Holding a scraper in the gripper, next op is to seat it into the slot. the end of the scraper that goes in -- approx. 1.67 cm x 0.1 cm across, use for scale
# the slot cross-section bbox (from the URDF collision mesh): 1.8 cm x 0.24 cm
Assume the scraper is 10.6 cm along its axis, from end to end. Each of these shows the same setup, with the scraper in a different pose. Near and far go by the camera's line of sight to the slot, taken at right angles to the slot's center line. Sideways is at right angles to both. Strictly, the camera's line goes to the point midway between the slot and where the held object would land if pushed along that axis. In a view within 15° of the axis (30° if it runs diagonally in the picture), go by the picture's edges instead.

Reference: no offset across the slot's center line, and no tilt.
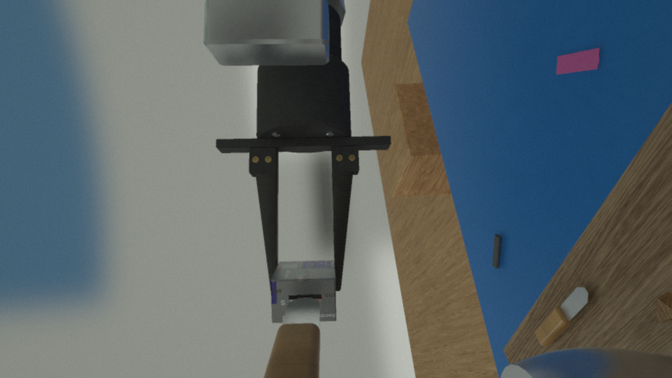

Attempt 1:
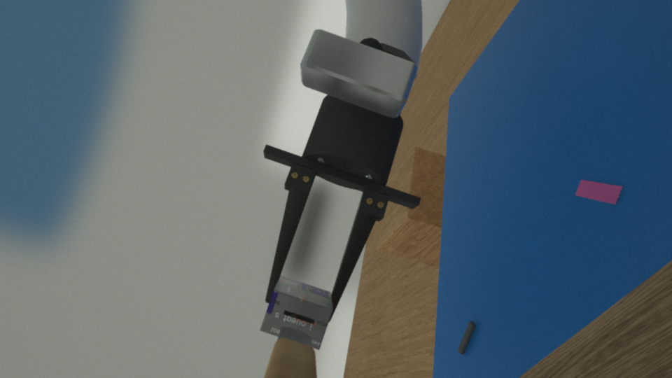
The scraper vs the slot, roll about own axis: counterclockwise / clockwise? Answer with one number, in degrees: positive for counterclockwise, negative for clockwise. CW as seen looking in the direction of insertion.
-1
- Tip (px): x=296, y=329
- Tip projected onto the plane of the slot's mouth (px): x=297, y=324

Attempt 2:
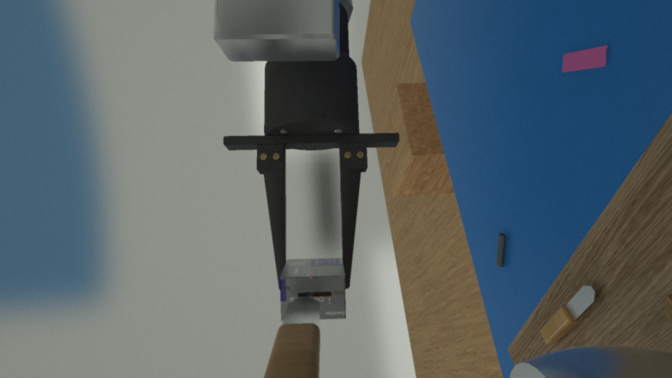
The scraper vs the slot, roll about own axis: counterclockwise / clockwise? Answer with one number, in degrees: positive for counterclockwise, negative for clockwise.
0
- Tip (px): x=305, y=298
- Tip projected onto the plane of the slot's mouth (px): x=305, y=298

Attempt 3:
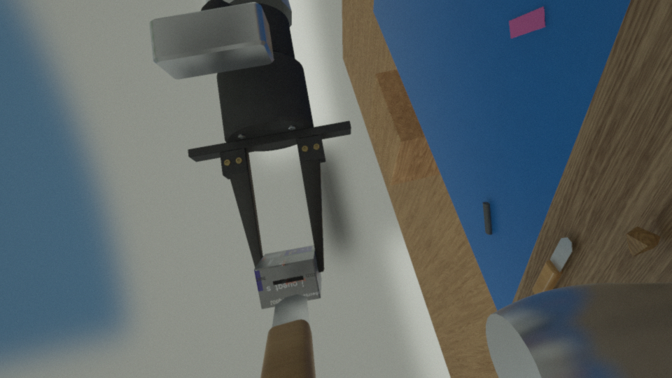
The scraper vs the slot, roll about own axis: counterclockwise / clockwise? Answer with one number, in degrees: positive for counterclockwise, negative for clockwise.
4
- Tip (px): x=291, y=296
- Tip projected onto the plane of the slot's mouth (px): x=294, y=286

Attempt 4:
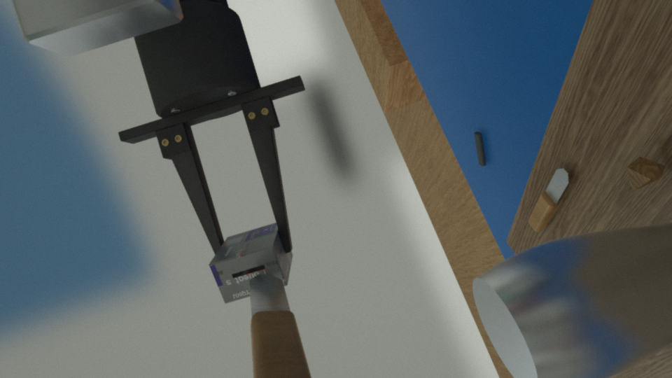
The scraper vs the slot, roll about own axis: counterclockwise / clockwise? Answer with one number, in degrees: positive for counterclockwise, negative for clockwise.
-23
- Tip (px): x=264, y=274
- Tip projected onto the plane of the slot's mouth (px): x=265, y=273

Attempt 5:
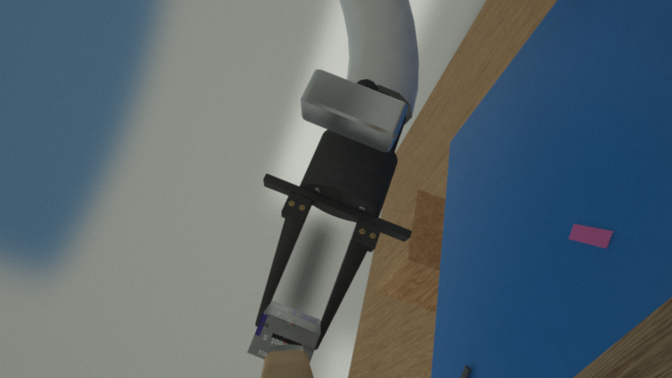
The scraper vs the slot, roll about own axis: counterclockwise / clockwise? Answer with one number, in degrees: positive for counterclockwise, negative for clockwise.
23
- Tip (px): x=285, y=345
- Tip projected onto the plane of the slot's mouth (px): x=287, y=337

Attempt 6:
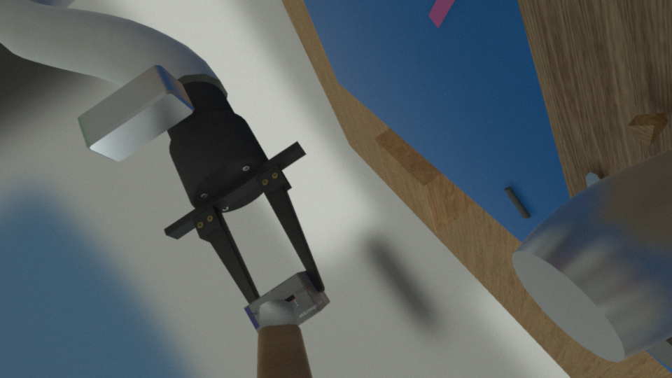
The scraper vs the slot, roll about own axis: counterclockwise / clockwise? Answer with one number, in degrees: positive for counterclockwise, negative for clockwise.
-32
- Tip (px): x=275, y=300
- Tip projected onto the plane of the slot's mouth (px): x=277, y=299

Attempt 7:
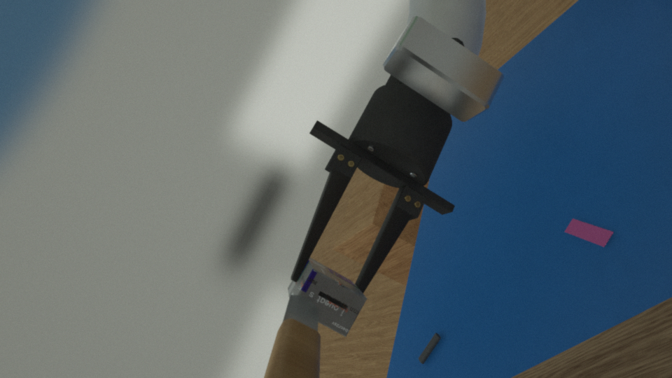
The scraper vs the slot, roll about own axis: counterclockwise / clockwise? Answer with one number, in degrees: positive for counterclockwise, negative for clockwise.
3
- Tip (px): x=305, y=298
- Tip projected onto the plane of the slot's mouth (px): x=305, y=297
